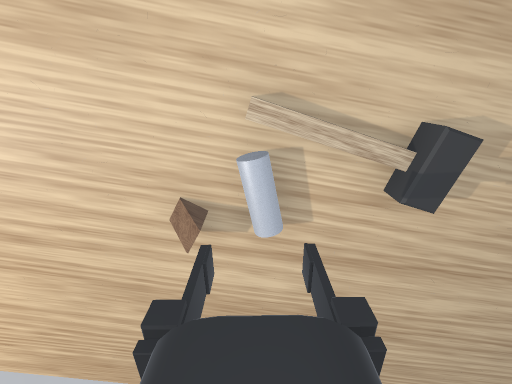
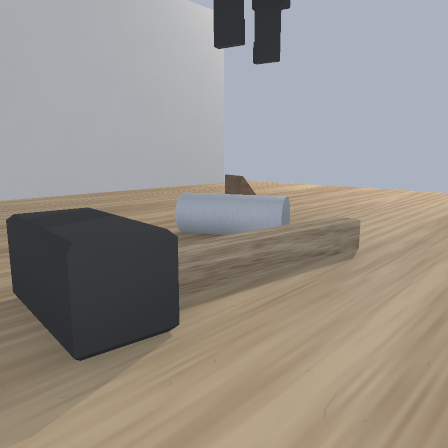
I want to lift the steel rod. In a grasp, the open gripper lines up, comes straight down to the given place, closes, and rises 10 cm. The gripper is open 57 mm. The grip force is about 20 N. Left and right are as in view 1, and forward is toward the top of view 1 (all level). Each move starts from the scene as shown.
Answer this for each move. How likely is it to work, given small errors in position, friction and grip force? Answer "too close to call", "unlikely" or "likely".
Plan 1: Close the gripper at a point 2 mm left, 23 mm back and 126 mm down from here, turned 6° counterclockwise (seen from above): too close to call
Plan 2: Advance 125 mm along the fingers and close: unlikely
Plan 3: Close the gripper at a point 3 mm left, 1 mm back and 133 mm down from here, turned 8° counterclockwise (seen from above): likely
